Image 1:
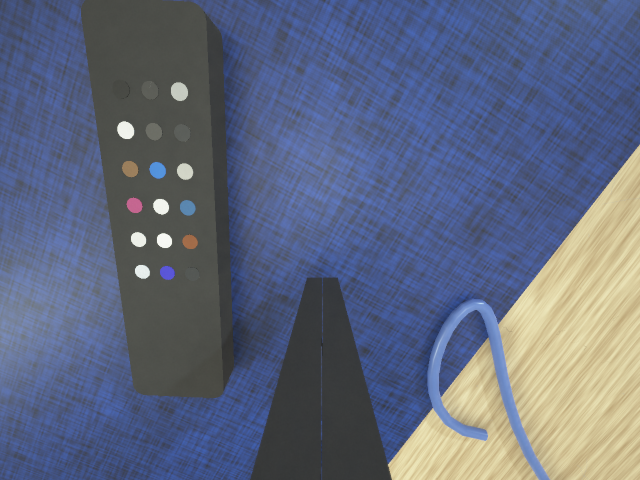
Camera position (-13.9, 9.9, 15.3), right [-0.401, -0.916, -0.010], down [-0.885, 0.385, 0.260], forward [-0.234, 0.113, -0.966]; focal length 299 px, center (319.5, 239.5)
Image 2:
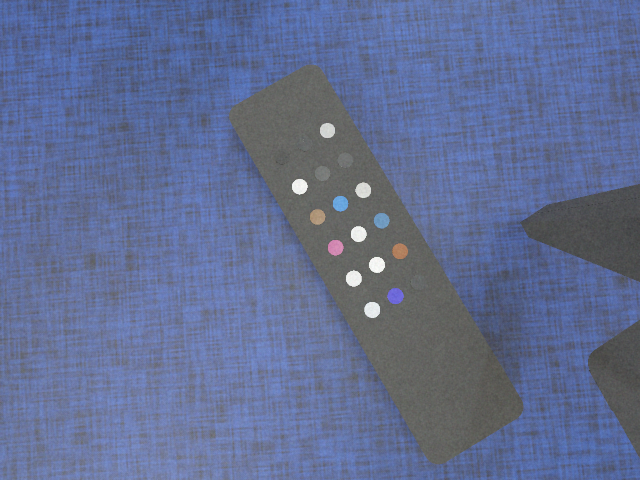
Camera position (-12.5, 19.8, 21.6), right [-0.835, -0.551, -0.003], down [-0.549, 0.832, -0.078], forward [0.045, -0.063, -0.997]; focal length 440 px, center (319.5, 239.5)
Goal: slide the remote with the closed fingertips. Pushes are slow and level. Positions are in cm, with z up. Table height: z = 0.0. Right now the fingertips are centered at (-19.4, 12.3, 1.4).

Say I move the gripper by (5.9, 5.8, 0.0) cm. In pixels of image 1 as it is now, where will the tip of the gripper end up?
(162, 222)

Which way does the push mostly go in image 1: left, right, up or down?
left

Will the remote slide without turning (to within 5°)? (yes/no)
yes
